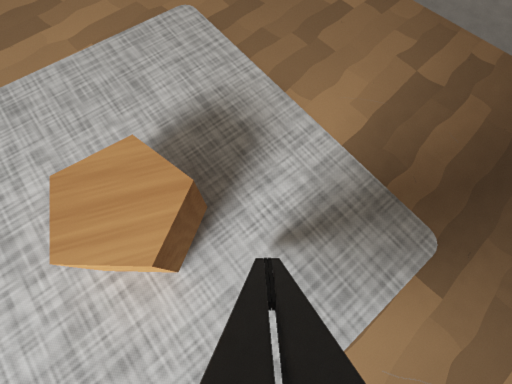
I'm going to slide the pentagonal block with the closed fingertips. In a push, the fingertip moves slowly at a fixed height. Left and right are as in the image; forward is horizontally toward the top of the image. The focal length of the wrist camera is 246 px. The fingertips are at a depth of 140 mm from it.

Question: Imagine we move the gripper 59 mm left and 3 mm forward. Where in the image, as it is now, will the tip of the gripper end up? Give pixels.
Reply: [163, 255]

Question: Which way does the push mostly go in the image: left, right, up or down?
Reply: left

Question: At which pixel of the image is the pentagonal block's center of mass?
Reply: [136, 213]

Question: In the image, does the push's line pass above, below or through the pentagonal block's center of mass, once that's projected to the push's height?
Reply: Below it

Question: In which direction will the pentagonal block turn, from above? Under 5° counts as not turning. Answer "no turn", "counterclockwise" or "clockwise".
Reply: clockwise

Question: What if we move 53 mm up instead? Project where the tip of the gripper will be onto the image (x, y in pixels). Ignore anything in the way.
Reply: [276, 247]
